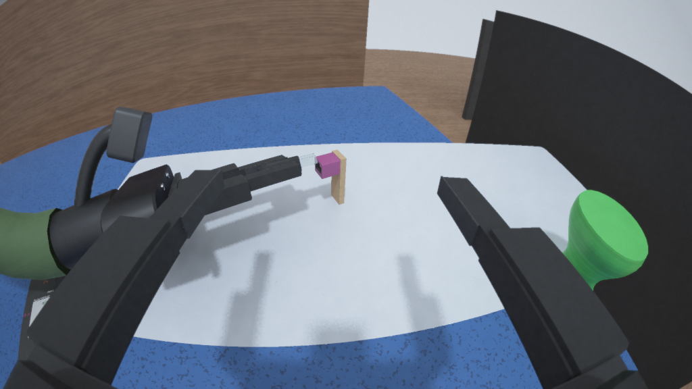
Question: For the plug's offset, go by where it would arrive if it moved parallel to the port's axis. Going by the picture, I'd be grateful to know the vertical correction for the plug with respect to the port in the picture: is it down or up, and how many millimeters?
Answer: Down, 7.5 mm
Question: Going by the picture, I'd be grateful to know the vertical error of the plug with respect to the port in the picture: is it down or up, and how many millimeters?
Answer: Up, 7.5 mm
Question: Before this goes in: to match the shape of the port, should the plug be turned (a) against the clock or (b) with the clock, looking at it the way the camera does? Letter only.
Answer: b
